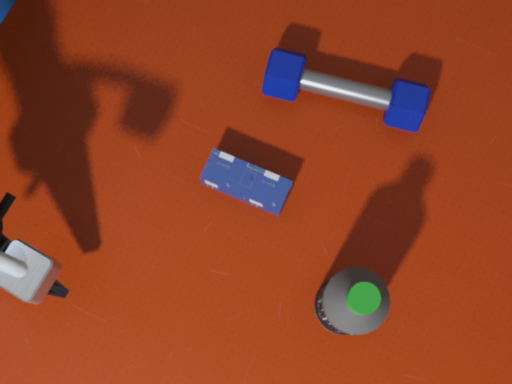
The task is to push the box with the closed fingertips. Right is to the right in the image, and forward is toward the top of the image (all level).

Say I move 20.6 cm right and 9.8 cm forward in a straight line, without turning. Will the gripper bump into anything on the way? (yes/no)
no
